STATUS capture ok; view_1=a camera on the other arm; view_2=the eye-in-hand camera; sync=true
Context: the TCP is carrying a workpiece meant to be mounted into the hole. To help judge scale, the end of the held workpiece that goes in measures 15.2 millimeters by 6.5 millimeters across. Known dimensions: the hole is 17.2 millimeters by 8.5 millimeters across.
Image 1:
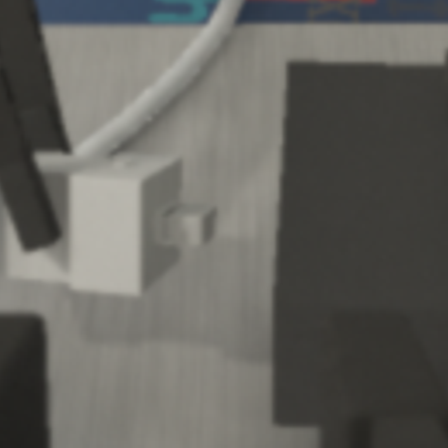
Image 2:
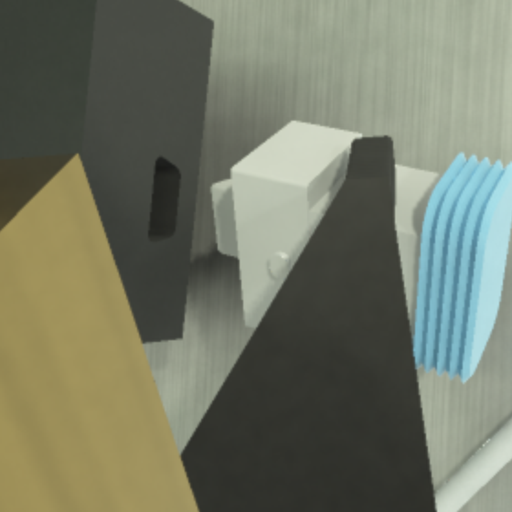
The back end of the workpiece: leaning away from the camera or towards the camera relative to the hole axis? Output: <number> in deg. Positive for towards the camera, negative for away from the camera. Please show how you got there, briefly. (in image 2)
If it were straight, the workpiece would be seen about 57° from end-on
It's seen about 61° from end-on
Its back end leans 61 - 57 = 4° away from the camera, so its tip points towards the camera
Answer: -4
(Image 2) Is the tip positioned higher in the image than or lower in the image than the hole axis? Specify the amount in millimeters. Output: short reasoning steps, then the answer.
Tip at (223, 212), hole at (165, 200)
Gap along the axis ≈ 14.7 mm
Pushed straight in, it lands at (159, 206)
Its miss has a component of 6.5 px down in the image
Scale that way ≈ 5.01 px/mm
Offset = 6.5 / 5.01 = 1.3 mm
Answer: 1.3 mm lower
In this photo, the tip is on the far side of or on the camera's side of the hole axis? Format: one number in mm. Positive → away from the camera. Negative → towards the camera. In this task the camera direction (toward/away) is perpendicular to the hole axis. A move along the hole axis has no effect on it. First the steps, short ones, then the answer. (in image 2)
Image 2: tip at (223, 212), hole at (165, 200)
Image 1: tip at (208, 226), hole at (280, 239)
Let g be the gap along the axis, d the offset away from image 2's camera, and s the offset downward in image 2
s ≈ 1.3 mm
In image 2 it looks 10.7 mm out along the axis: 0.8 g + 0.6 d = 10.7
In image 1 it looks 14.7 mm out along the axis: 1.0 g - 0.02 d - 0.02 s = 14.7
Solving: g = 14.7 mm, d = -1.8 mm
Answer: -1.8
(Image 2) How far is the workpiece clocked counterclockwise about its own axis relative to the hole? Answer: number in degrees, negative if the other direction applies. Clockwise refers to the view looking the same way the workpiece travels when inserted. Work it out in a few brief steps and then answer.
Across its tip, its midline runs from (220, 180) to (226, 243)
Matched to the hole, that would run from (230, 176) to (215, 248)
So it's rolled about 32° counterclockwise
Answer: +32
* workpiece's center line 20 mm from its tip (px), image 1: (114, 219)
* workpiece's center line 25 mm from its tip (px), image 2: (342, 240)
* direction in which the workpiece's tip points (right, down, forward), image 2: [-0.94, -0.22, 0.25]
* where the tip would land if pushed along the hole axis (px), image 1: (280, 228)
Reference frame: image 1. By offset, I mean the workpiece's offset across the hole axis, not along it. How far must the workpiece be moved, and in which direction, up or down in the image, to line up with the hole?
2.2 mm down
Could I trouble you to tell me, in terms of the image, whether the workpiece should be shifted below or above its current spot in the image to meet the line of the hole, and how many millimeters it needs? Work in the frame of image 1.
Below, 2.2 mm
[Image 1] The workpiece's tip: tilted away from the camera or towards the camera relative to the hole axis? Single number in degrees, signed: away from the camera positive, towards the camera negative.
-8
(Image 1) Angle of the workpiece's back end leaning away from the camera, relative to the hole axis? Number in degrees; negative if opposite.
+8
